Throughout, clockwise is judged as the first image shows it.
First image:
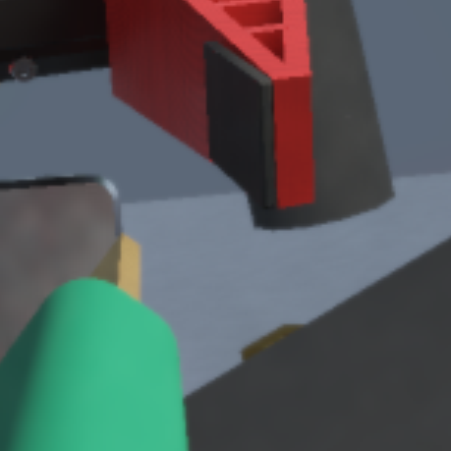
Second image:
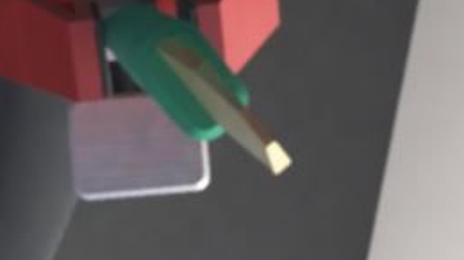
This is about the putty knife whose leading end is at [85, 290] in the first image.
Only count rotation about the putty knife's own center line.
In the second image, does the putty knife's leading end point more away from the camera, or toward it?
Toward

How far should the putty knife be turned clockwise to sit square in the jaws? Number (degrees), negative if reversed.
-31.7
